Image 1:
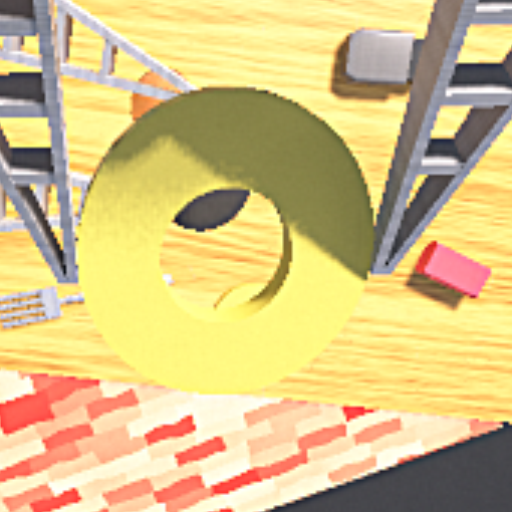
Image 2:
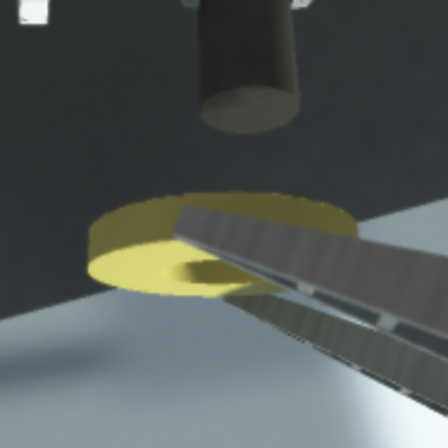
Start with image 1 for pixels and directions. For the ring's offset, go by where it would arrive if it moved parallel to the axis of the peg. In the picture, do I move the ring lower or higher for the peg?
Move it higher in the picture.
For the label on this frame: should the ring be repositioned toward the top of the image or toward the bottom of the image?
Top
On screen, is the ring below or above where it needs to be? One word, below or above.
below
